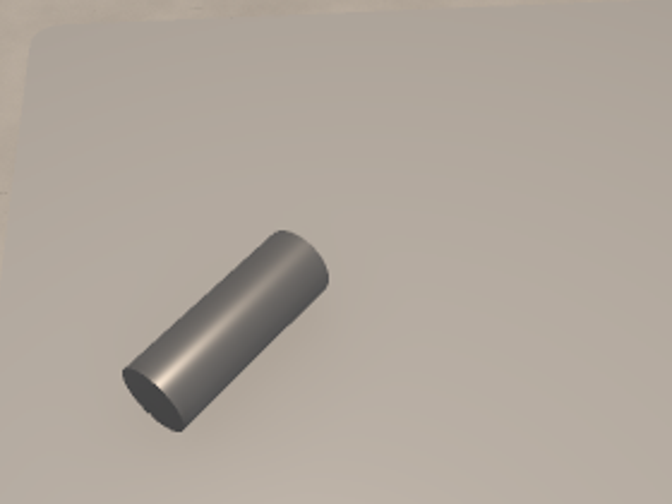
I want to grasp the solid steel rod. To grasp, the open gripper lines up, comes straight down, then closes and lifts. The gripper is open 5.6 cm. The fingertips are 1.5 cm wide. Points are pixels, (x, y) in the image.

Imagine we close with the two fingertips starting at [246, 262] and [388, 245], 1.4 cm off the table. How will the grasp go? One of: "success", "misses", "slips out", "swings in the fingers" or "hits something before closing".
hits something before closing
